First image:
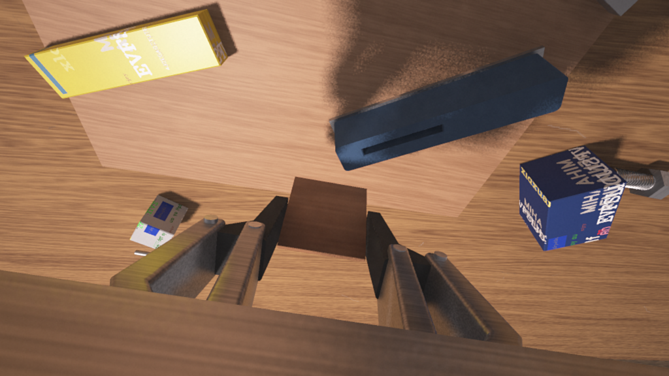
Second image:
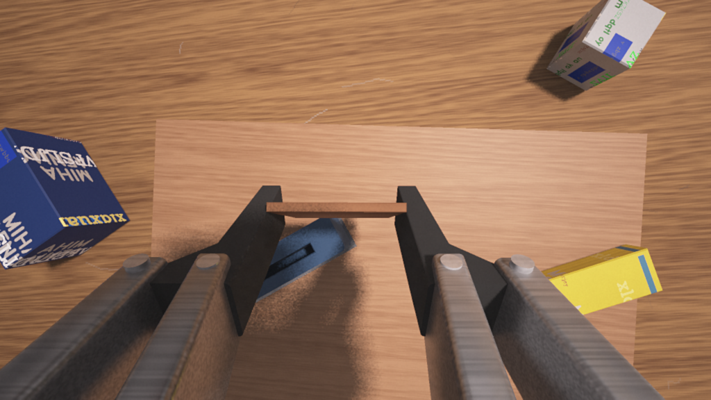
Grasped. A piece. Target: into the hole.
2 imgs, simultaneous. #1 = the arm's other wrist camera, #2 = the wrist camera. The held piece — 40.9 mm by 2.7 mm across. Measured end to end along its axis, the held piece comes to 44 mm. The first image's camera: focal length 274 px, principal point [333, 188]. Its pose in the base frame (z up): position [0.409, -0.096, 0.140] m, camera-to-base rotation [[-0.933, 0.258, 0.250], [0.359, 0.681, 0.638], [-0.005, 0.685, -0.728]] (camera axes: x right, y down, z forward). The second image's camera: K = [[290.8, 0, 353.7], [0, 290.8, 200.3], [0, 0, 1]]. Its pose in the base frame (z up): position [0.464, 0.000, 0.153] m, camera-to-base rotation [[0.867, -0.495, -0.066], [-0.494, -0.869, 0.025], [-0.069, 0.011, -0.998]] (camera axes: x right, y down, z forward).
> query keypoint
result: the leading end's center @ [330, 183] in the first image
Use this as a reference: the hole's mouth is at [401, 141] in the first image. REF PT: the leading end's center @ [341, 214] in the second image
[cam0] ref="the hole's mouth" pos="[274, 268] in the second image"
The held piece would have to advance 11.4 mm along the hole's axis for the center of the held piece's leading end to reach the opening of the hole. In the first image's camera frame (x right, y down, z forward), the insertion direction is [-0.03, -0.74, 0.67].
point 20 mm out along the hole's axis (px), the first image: [409, 166]
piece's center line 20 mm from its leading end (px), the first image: [327, 212]
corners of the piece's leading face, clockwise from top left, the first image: [295, 176], [367, 188], [365, 191], [294, 179]
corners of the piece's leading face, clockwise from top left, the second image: [295, 211], [388, 211], [388, 218], [295, 217]
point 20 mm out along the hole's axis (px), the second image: [255, 276]
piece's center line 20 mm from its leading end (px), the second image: [339, 212]
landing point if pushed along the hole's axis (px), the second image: [345, 215]
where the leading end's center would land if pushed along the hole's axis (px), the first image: [330, 169]

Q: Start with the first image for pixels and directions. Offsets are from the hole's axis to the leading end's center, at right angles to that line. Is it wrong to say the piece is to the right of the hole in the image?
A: Yes

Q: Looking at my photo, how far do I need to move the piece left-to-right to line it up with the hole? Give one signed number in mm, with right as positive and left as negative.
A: +41.8 mm

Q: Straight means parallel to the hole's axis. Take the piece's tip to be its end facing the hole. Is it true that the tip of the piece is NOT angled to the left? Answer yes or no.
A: yes

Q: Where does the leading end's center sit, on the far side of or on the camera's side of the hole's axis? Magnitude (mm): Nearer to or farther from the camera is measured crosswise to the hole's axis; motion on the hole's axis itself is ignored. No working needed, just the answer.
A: 12.6 mm to the far side

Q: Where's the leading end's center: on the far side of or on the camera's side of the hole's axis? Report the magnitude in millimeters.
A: 12.6 mm to the far side

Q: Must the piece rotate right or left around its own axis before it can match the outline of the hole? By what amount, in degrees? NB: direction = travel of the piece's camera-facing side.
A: 29° left

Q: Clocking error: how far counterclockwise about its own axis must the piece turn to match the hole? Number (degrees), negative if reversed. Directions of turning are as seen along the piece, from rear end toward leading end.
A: 29

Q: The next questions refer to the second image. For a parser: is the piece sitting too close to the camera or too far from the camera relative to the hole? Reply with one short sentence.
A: It is too close to the camera.

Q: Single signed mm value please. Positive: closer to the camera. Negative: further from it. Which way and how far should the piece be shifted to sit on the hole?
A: -40.8
